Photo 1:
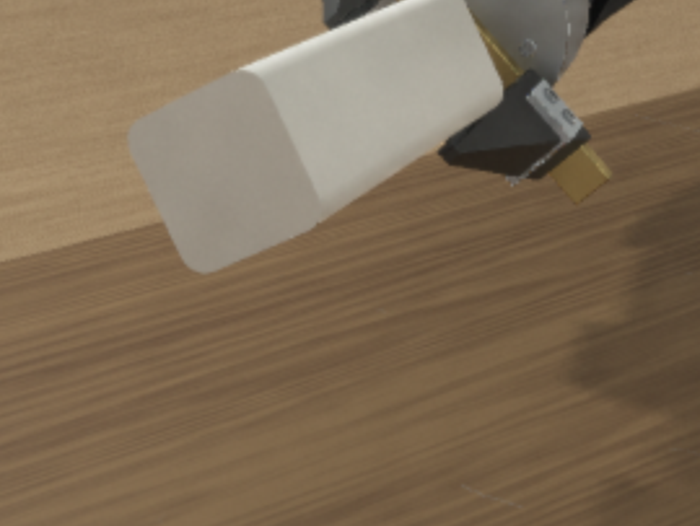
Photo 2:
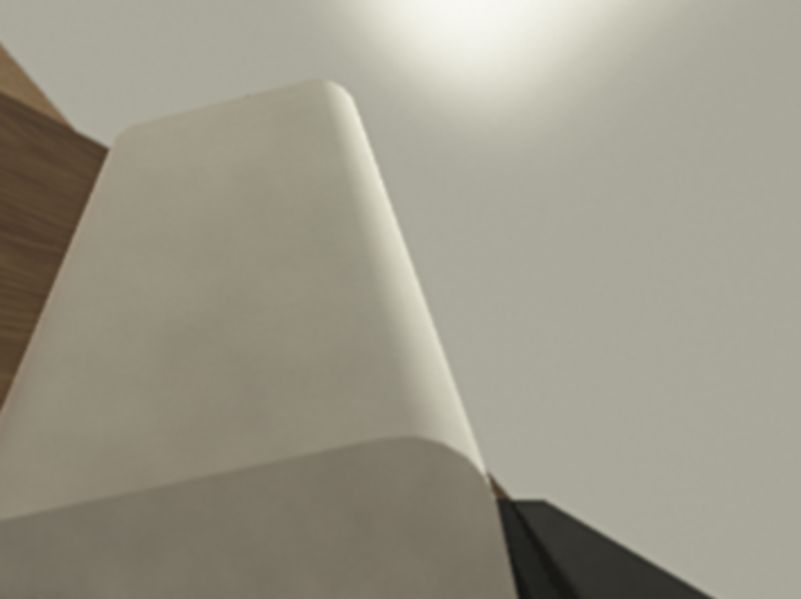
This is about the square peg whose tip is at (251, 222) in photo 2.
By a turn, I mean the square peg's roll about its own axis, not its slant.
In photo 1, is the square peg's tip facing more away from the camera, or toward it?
toward
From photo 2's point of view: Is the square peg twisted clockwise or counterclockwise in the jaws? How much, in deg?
counterclockwise, 15.5°
